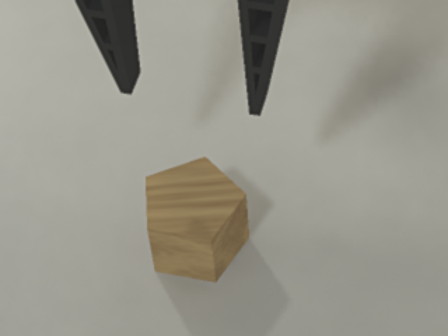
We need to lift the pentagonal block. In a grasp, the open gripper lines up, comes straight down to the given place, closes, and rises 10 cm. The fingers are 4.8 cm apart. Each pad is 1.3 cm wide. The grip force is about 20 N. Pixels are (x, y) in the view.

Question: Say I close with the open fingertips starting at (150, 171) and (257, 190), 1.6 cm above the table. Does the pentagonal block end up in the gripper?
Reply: No
